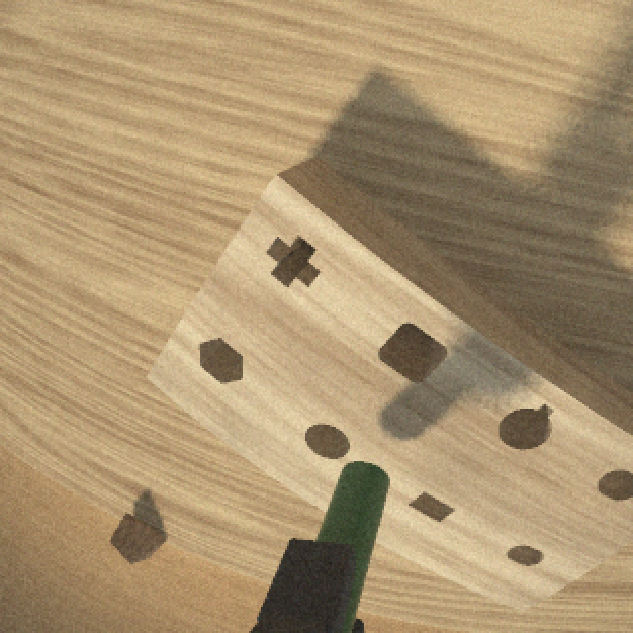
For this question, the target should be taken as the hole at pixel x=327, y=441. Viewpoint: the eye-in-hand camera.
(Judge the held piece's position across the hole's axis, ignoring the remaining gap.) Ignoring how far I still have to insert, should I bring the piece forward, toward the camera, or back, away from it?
I should bring it back.

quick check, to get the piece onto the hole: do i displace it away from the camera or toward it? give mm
away from the camera, 6 mm

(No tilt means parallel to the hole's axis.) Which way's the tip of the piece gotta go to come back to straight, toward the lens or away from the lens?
Away

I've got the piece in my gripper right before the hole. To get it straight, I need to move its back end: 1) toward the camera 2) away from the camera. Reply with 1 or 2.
1

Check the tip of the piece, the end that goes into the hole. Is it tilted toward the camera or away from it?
Toward the camera

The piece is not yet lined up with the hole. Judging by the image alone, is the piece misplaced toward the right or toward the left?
Toward the right

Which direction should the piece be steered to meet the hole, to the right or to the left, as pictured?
It should be steered to the left.
